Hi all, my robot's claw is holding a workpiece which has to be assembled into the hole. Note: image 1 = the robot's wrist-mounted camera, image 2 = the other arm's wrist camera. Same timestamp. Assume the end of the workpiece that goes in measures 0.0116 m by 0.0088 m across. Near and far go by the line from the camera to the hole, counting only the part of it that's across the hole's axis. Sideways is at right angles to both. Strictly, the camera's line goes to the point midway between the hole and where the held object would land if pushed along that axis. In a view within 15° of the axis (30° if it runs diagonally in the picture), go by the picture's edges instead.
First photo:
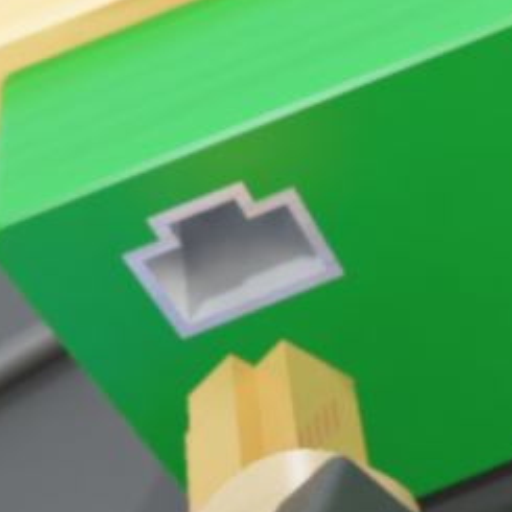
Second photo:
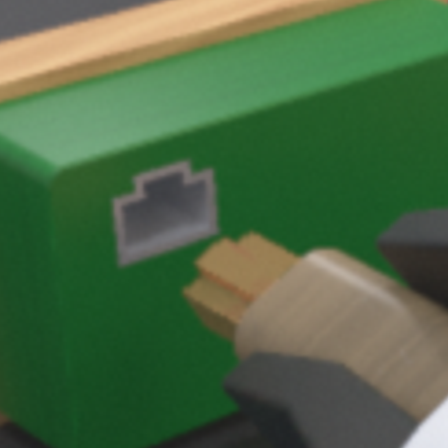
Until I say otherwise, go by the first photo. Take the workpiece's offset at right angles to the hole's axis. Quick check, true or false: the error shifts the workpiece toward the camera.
False

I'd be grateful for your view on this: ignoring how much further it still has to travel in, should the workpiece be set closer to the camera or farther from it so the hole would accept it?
closer

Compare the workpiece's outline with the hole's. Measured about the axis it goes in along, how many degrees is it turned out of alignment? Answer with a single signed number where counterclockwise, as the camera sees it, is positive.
+26 degrees

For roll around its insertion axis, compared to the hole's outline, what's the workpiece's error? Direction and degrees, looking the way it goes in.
Counterclockwise 26°

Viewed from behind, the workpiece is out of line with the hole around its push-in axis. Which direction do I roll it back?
Clockwise

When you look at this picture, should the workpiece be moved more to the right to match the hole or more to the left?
left

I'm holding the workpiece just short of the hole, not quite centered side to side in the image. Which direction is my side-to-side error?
Rightward.

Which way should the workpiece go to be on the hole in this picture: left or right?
left
